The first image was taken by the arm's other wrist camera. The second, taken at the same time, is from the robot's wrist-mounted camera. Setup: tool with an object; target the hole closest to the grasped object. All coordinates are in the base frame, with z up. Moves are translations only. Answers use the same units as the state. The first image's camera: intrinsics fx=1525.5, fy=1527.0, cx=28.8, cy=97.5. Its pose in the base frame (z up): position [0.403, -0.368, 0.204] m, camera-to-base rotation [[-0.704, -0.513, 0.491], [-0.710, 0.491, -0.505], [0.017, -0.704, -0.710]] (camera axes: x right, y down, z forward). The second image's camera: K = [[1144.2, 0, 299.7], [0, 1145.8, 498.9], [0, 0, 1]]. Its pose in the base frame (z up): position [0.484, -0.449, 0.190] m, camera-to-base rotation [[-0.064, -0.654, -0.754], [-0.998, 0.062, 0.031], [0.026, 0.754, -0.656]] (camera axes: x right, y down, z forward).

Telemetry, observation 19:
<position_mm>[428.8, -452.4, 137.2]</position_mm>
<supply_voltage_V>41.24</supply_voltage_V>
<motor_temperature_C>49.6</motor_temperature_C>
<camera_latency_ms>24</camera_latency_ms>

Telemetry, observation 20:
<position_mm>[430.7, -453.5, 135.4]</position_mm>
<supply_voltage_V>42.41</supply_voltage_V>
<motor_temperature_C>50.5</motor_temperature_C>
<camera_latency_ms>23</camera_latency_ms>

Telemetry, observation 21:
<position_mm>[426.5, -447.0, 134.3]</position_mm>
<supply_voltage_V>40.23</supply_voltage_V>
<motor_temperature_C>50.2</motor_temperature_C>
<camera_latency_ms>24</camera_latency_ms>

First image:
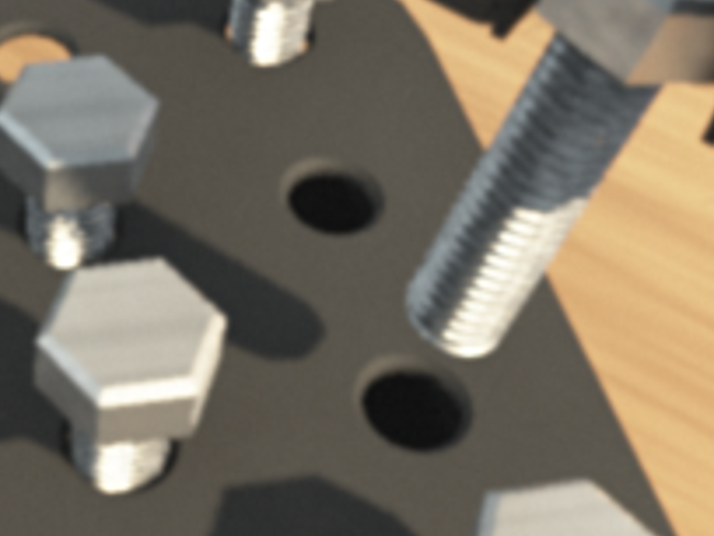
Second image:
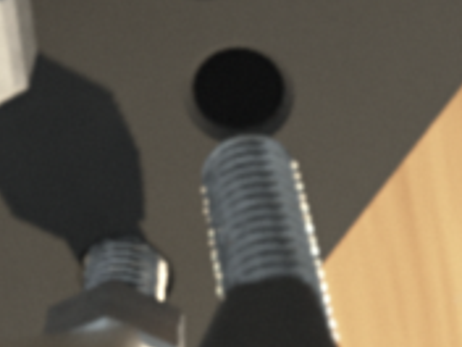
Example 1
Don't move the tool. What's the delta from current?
[0.0, 0.0, 0.0]

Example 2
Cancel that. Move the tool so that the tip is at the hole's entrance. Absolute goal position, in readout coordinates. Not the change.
[426.8, -446.2, 122.7]
